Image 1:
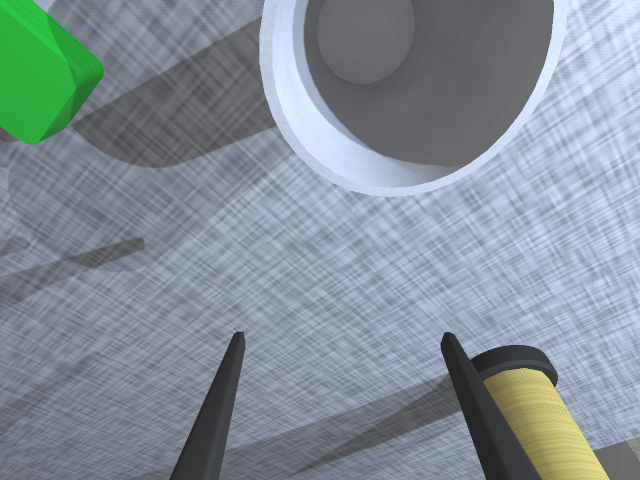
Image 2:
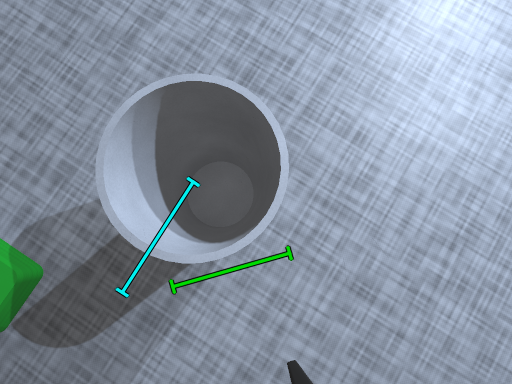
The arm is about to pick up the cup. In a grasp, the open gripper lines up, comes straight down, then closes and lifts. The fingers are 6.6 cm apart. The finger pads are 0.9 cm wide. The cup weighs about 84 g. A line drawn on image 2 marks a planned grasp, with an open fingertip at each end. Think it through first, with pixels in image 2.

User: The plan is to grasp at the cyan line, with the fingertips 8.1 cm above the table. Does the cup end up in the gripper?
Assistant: Open fingertips: (122, 292) and (193, 181)
Way in: clear.
The fingers overlap it by 3.0 cm from their tips.
Width at the pads: 0.6 cm
Once gripped, the pads press on it head-on.
Weight: about 84 g
Center of mass: (211, 184), 3.8 cm horizontally from the middle of where it's gripped
The pads can hold that.
Answer: Yes.
